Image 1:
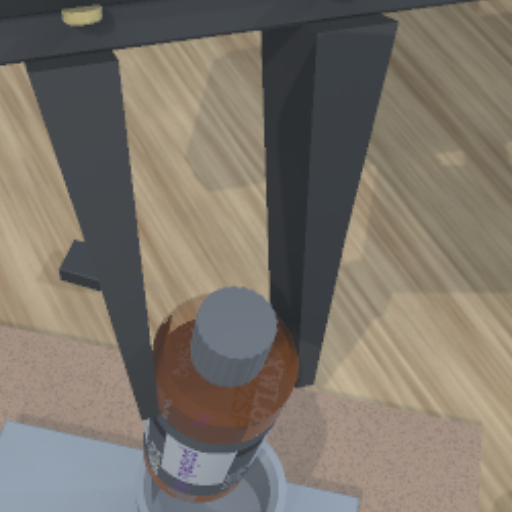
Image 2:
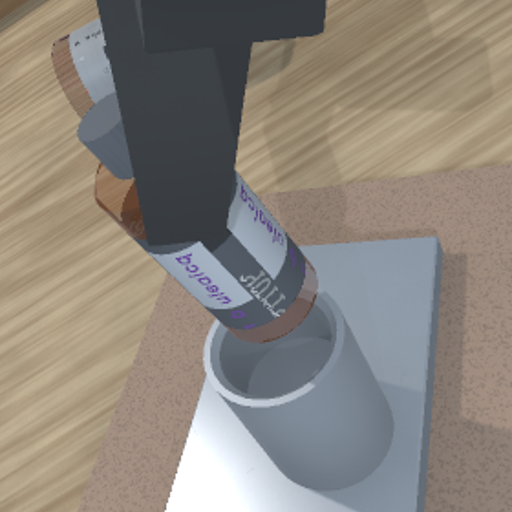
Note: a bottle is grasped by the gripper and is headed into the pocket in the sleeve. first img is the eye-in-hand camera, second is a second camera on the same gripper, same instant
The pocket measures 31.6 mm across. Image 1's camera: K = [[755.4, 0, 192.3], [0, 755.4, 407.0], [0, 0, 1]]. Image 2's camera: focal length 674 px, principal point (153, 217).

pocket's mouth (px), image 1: (211, 485)
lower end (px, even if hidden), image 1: (196, 452)
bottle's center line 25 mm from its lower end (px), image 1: (206, 418)
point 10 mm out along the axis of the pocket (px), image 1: (213, 470)
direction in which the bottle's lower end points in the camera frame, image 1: [-0.09, 0.36, 0.93]
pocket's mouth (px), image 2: (270, 339)
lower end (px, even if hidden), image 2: (272, 300)
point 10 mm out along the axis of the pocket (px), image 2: (256, 317)
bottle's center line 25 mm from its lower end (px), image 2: (223, 246)
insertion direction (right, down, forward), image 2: [0.46, 0.66, 0.59]
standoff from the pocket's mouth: 10.5 mm
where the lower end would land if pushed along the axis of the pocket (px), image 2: (286, 323)
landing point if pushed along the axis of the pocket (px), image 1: (194, 469)

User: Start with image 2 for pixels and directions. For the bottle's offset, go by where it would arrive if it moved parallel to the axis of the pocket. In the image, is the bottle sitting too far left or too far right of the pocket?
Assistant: Right

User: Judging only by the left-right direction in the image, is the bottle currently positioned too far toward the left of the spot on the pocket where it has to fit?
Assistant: No

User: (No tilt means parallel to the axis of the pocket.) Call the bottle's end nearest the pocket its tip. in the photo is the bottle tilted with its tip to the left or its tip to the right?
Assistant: right

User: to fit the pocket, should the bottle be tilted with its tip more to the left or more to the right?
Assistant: left

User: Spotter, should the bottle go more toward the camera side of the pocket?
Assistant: Yes

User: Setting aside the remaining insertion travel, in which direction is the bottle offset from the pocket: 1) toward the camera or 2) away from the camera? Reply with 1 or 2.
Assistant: 2
